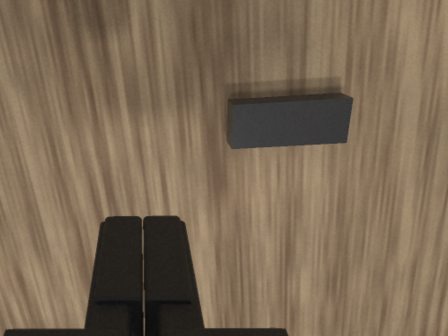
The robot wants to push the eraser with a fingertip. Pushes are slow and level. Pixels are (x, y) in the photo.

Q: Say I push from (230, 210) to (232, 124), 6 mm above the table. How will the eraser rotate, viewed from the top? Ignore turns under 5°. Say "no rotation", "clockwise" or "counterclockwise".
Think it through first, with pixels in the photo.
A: In the photo, it goes mostly up.
The center of mass is at (286, 120).
The push's line passes left of the center of mass.
Pushing up, left of the center of mass, turns it clockwise.
Answer: clockwise
